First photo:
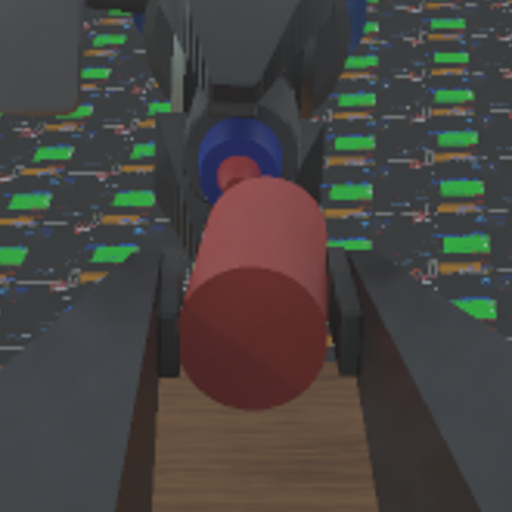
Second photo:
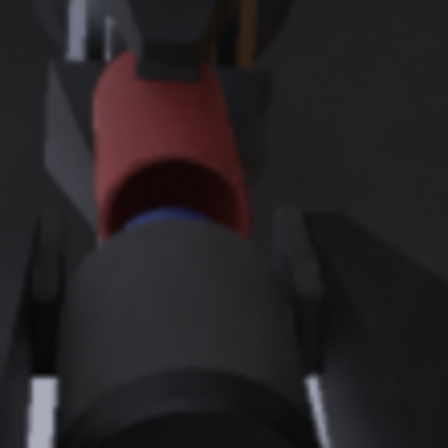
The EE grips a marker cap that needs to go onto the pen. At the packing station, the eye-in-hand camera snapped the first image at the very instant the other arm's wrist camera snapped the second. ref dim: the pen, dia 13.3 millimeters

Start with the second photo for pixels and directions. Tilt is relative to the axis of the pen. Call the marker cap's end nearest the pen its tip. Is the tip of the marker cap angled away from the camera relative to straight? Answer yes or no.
yes
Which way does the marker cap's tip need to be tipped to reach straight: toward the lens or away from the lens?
Toward the lens, by 2°.
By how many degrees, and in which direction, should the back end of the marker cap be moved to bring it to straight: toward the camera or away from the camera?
2°, away from the camera
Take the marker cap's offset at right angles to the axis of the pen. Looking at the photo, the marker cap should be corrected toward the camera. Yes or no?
Yes
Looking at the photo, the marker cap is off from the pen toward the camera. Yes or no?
No
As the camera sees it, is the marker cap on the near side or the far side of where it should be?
the far side
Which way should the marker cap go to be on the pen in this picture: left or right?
left
